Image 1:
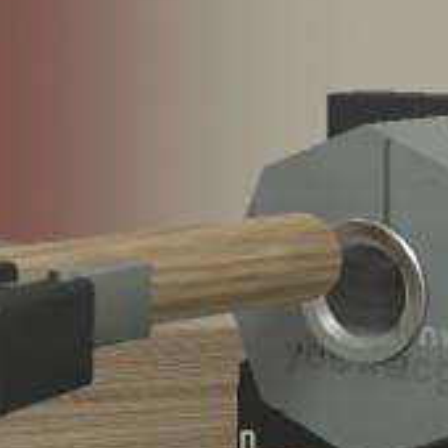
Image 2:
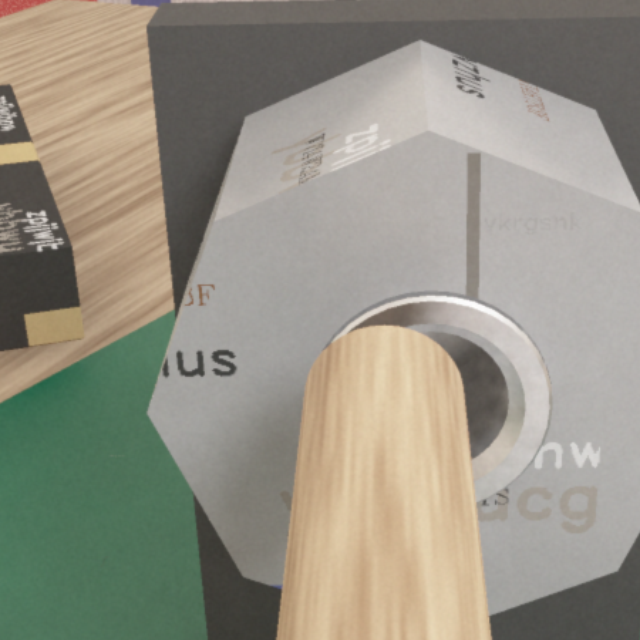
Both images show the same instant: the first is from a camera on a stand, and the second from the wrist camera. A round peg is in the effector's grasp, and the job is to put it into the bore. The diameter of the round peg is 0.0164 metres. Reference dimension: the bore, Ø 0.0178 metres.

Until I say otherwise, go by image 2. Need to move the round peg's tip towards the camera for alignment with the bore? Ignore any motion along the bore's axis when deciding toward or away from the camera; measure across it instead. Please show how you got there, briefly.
Image 2: tip at [384, 393], bore at [430, 410]
Image 1: tip at [306, 256], bore at [359, 292]
Let g be the gap along the axis, d the offset away from image 2's camera, and s the offset to the right in image 2
s ≈ -4.9 mm
In image 2 it looks -2.1 mm out along the axis: 0.47 g + 0.88 d + 0.03 s = -2.1
In image 1 it looks -8.2 mm across the axis (down is positive): 0.98 d + 0.22 s = -8.2
Solving: g = 9.5 mm, d = -7.3 mm
Final answer: no

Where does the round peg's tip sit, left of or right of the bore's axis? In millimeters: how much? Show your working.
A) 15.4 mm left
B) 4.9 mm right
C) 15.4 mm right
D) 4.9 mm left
Tip at [384, 393], bore at [430, 410]
Gap along the axis ≈ 9.6 mm
Pushed straight in, it lands at [384, 353]
Its miss has a component of 44.6 px left
Scale that way ≈ 9.04 px/mm
Offset = 44.6 / 9.04 = 4.9 mm
Final answer: D
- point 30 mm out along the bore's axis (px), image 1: [265, 308]
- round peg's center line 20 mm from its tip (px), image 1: [243, 265]
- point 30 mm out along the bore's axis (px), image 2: [440, 560]
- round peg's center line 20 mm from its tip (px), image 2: [384, 491]
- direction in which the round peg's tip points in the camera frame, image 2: [0.00, -0.48, 0.88]
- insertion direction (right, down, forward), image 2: [0.00, -0.49, 0.87]
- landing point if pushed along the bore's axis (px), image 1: [336, 251]
